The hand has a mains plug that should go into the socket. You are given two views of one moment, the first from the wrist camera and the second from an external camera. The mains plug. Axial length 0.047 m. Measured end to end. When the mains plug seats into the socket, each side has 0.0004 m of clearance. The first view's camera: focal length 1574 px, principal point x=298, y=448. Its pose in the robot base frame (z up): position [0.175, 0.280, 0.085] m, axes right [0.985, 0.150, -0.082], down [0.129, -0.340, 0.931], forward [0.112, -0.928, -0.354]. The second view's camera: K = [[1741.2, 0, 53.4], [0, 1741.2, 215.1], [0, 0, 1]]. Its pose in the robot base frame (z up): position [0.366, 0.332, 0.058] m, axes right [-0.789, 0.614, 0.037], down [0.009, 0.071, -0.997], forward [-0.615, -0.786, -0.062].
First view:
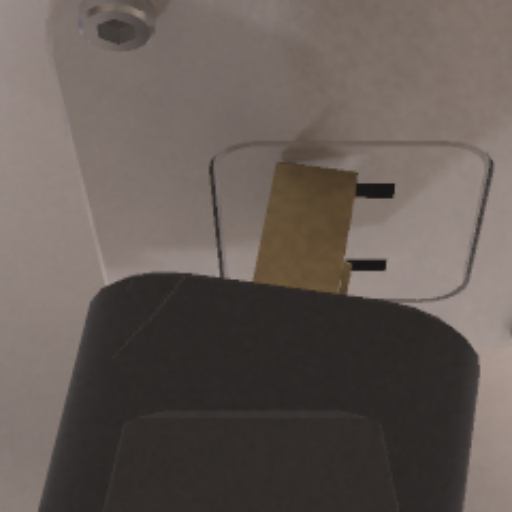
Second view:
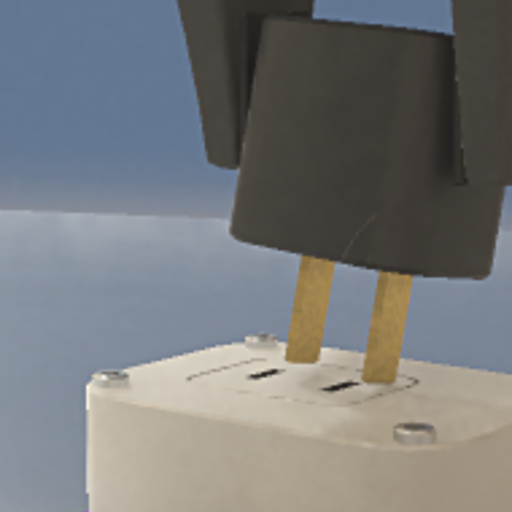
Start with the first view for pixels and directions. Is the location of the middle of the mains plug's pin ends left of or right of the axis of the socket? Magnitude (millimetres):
left, 3 mm

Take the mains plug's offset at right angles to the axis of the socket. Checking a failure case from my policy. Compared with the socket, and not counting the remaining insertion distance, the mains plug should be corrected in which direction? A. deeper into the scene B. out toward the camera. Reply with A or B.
A

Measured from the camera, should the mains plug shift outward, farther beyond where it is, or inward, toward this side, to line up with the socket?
Outward

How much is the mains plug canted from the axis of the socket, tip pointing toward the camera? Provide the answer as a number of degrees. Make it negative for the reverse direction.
-5

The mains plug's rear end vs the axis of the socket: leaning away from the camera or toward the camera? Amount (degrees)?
toward, 5°

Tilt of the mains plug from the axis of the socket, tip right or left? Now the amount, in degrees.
right, 9°

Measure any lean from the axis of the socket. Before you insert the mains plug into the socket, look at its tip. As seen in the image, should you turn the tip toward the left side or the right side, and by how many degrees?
The left side, 9 degrees
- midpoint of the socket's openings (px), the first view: x=347, y=229
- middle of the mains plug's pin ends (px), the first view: x=316, y=216
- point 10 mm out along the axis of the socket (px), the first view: x=348, y=338
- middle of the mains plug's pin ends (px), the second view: x=339, y=372
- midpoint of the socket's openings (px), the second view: x=302, y=380
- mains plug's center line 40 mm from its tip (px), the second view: x=387, y=84
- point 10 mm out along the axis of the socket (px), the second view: x=301, y=308
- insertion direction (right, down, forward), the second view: [0.02, 0.99, 0.12]
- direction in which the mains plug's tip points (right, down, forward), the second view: [-0.15, 0.99, 0.07]
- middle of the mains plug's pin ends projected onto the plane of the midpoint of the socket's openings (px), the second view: x=339, y=381
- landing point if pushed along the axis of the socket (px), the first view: x=316, y=203
